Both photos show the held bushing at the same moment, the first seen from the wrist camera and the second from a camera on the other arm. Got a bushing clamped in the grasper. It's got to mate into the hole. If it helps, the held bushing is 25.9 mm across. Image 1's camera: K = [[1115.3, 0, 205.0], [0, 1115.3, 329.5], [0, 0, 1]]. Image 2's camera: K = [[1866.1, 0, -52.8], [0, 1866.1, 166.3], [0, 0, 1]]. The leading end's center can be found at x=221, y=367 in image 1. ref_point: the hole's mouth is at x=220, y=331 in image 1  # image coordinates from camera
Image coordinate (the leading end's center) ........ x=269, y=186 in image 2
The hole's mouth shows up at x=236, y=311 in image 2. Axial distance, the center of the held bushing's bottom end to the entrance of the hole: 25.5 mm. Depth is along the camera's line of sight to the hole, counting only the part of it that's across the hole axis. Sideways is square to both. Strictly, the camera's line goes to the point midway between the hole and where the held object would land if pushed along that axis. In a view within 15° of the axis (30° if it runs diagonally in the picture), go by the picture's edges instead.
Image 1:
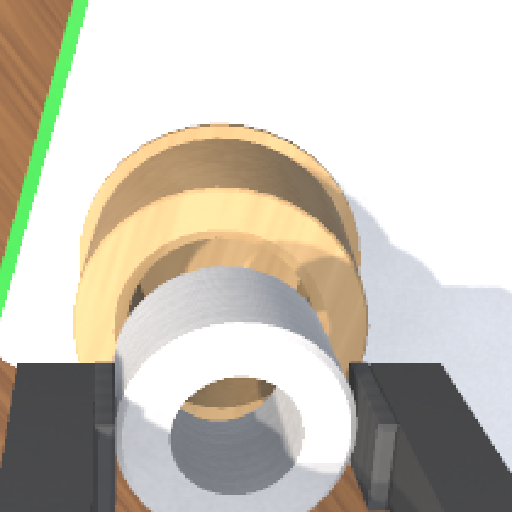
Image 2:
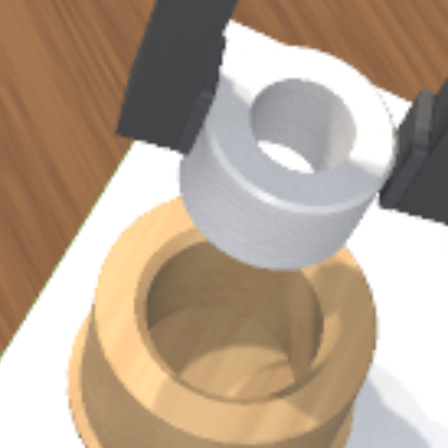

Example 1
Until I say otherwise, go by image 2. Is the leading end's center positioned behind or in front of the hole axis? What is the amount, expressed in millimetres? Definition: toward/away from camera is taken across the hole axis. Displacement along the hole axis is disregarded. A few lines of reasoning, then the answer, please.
Image 2: leading end at x=269, y=186, hole at x=236, y=311
Image 1: leading end at x=221, y=367, hole at x=220, y=331
Let g be the gap along the axis, d the offset away from image 2's camera, and s the offset to the right in image 2
s ≈ -1.1 mm
In image 2 it looks 17.9 mm out along the axis: 0.47 g + 0.88 d = 17.9
In image 1 it looks 4.4 mm out along the axis: 0.41 g - 0.9 d + 0.16 s = 4.4
Solving: g = 25.7 mm, d = 6.6 mm
Answer: Behind, 6.6 mm
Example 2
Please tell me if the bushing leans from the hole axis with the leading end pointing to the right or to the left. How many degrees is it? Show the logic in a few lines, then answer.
Leading end at x=269, y=186
10 mm back along its center line: x=289, y=150
If it were straight, that would be at x=282, y=149
The difference has a component of 6.9 px to the right
At about 7.54 px/mm, that's 6.9 / 7.54 = 0.9 mm
Its back end leans asin(0.9 / 10) = 5° that way, so its leading end points to the left
Answer: Left, 5°
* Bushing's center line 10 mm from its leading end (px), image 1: x=230, y=407
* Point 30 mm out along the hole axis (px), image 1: x=221, y=435
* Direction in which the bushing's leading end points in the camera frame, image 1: [-0.09, -0.41, 0.91]
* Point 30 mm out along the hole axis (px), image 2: x=270, y=211
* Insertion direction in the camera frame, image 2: [-0.02, 0.51, 0.86]
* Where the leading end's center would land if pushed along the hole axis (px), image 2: x=241, y=272
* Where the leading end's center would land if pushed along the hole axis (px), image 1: x=220, y=287
